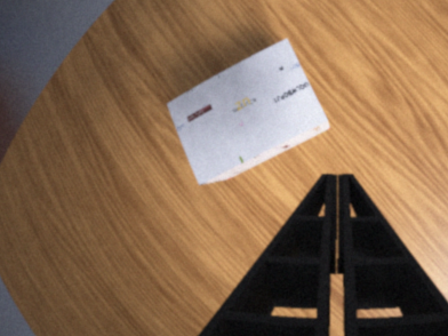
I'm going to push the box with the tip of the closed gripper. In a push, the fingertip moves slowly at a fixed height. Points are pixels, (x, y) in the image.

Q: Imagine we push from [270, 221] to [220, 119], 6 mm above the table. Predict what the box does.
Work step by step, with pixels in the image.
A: In the image, it goes mostly up.
The center of mass is at [252, 116]. Projected to the push's height, it's at [260, 120].
The push's line passes left of the center of mass.
Pushing up, left of the center of mass, turns it clockwise.
Answer: It slides, and turns clockwise by about 40° (seen from above).
